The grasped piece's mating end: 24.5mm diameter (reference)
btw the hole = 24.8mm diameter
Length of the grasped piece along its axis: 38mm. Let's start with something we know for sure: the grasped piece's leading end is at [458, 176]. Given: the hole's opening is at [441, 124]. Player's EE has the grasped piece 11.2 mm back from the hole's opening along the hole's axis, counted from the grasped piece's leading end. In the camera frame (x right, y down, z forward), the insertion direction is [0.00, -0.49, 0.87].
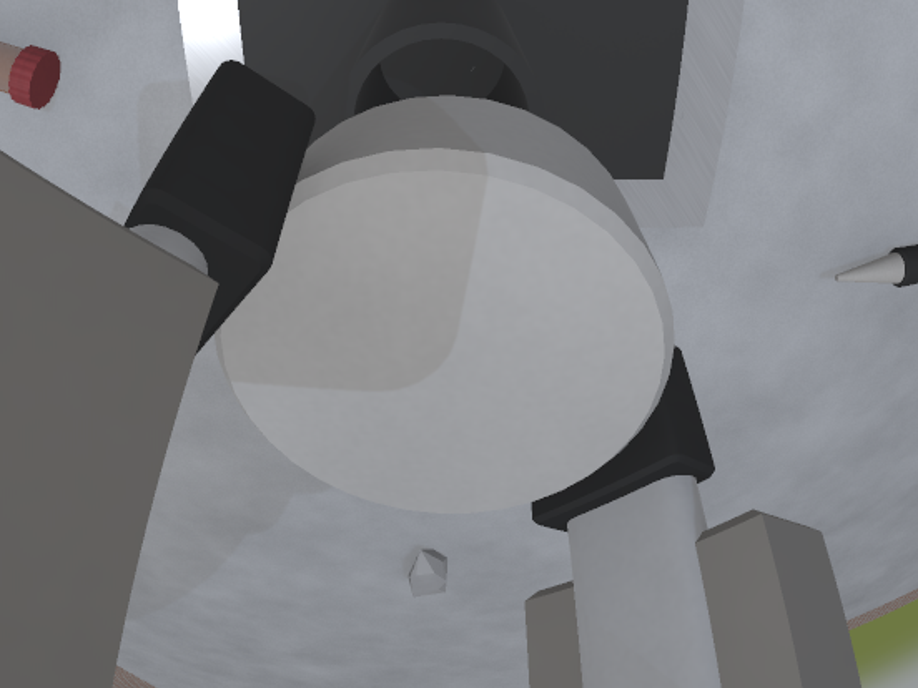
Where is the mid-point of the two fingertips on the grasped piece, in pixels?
[442, 290]
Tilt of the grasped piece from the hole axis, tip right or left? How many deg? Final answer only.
Right, 3°
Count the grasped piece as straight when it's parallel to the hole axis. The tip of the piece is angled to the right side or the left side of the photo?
It is angled to the right side.
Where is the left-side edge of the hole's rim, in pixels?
[354, 126]
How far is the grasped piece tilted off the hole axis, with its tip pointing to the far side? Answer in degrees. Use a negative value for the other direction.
4
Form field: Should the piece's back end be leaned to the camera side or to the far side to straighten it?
The back end should be leaned 4° to the far side.
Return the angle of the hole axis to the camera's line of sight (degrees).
22°
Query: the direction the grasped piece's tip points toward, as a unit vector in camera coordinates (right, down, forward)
[0.06, -0.42, 0.90]
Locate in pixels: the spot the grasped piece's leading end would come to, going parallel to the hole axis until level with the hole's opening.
[456, 140]
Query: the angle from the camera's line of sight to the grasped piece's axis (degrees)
23°
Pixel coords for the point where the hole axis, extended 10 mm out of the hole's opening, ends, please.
[441, 154]
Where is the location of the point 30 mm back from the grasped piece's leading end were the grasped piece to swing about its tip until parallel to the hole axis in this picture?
[465, 336]
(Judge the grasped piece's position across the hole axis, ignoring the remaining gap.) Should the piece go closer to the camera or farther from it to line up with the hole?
Closer
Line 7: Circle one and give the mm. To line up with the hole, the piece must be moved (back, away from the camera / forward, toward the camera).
Forward, toward the camera, 3 mm
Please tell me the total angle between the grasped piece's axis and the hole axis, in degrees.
5°
